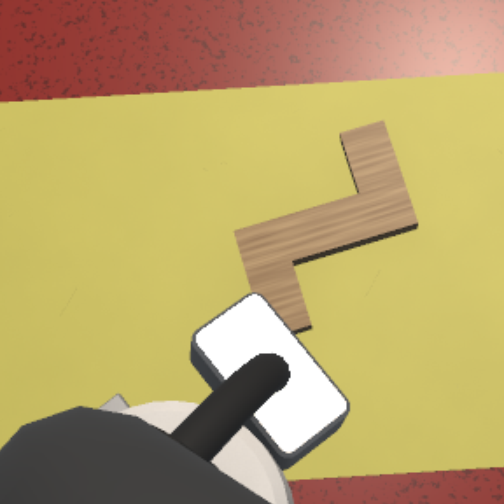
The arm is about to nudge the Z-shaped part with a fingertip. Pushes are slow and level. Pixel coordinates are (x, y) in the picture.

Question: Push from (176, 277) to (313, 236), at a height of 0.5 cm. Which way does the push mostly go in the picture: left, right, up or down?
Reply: right

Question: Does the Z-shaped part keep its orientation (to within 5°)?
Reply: Yes.
